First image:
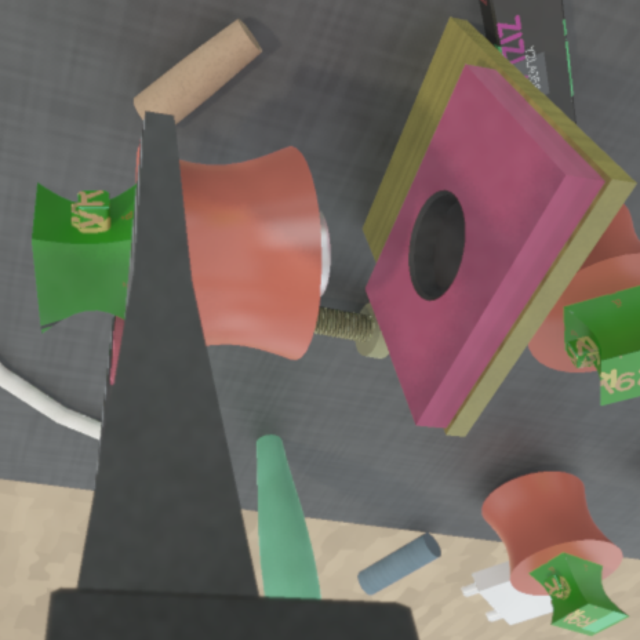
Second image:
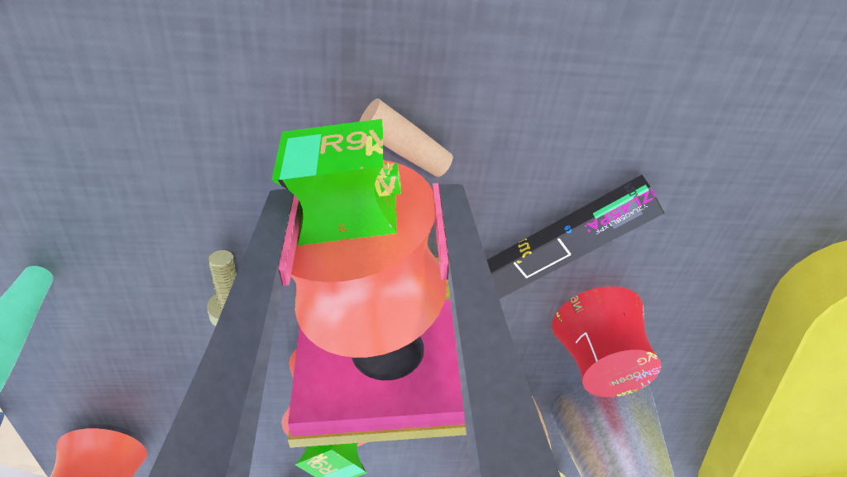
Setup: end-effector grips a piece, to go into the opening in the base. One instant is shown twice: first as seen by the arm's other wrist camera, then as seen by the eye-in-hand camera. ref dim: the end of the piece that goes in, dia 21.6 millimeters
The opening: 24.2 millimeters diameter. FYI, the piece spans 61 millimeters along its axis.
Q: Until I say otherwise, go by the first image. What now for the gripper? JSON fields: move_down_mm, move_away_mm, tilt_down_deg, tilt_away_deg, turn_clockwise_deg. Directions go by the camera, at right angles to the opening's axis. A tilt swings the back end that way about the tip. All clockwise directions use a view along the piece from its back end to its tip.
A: {"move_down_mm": -5.2, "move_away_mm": 1.6, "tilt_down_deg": -8, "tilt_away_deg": 0, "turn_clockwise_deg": 0}
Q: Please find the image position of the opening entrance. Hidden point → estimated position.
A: (434, 245)
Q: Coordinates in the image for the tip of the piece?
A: (315, 252)
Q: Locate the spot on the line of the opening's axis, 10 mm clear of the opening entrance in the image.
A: (394, 240)
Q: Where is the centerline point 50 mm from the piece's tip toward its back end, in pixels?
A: (90, 257)
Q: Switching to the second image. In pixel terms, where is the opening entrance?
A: (387, 349)
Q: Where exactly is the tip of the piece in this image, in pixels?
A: (373, 303)
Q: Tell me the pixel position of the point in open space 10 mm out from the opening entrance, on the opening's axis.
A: (386, 331)
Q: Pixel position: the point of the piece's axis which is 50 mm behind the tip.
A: (339, 182)
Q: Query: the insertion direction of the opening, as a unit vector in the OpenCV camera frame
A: [0.00, 0.77, 0.64]
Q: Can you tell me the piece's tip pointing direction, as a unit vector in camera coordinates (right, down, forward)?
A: [0.12, 0.70, 0.70]
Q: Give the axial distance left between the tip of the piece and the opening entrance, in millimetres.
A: 29.2 mm
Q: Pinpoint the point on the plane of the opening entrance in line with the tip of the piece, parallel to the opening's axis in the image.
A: (378, 359)
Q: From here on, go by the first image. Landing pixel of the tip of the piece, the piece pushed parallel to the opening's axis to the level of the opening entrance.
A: (434, 268)
